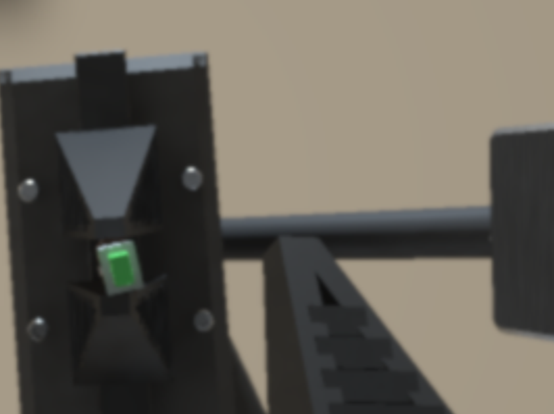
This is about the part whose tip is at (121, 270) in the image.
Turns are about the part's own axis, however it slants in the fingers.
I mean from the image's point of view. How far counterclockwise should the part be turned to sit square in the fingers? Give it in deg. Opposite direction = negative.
-9
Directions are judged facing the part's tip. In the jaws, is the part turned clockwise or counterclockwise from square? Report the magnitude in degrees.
counterclockwise, 9 degrees
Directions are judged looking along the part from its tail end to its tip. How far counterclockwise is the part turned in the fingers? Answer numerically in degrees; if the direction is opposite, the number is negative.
-9
